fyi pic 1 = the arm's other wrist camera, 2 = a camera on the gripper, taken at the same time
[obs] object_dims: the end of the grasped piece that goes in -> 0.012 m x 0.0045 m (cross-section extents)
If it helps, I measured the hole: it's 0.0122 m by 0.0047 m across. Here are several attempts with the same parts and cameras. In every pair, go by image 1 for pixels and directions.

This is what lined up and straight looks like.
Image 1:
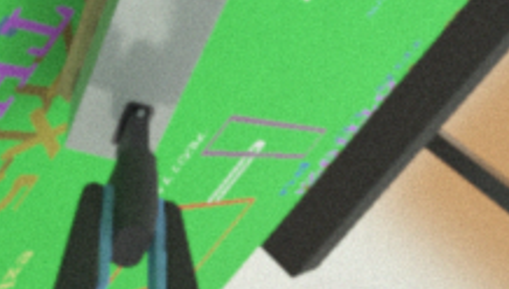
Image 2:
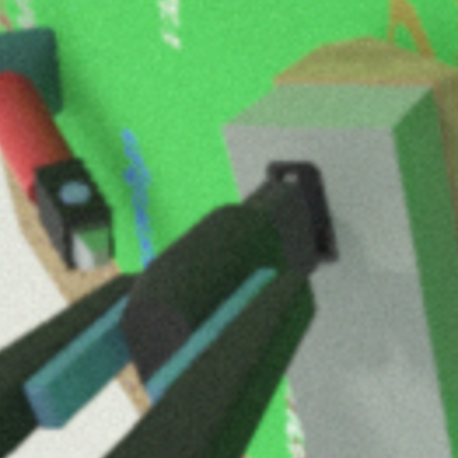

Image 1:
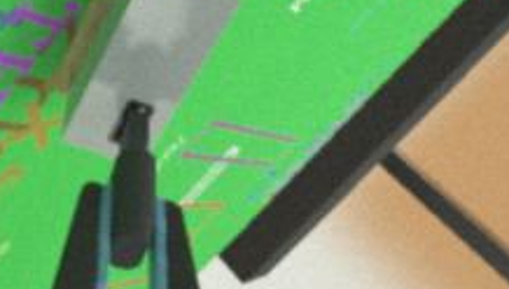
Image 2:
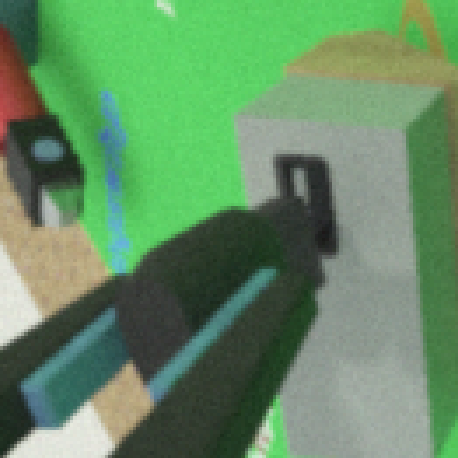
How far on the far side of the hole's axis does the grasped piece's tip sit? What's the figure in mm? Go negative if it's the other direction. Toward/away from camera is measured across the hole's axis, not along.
-2.8
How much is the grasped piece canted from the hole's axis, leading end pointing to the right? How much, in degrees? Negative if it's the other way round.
1.5
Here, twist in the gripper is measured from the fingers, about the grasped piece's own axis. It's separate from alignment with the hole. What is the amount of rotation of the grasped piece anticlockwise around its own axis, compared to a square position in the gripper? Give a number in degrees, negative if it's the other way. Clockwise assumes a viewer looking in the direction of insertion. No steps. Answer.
5.7
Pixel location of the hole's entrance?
(131, 124)

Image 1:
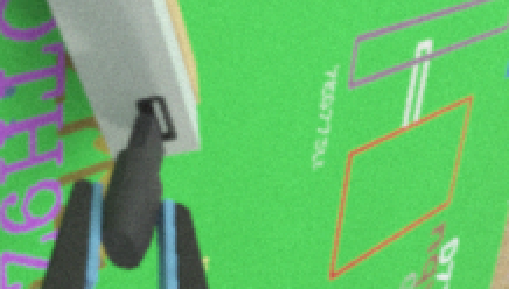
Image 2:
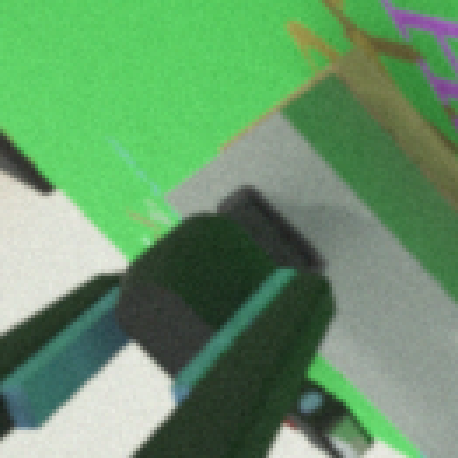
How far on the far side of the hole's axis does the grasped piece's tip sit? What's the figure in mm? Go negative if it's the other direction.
0.6
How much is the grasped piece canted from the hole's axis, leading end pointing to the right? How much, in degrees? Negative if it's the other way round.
11.4
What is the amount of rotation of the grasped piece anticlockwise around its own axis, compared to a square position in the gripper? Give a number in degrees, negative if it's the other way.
32.0
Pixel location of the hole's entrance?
(156, 120)

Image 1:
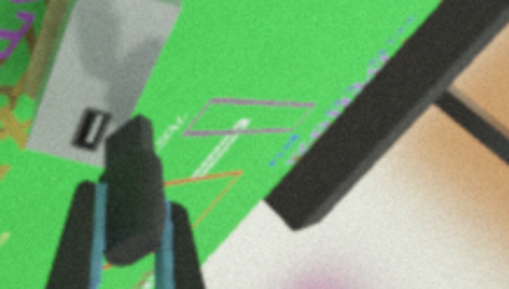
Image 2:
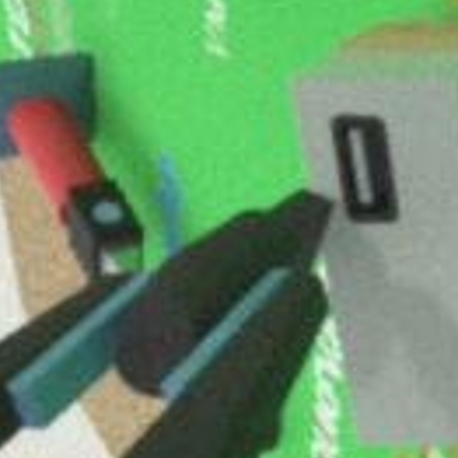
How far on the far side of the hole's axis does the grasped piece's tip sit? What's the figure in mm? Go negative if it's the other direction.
-5.3
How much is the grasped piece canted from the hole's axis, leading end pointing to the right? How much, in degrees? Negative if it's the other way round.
-3.8
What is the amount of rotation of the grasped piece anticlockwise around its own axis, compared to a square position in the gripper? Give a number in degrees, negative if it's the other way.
-25.8
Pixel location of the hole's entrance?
(90, 130)
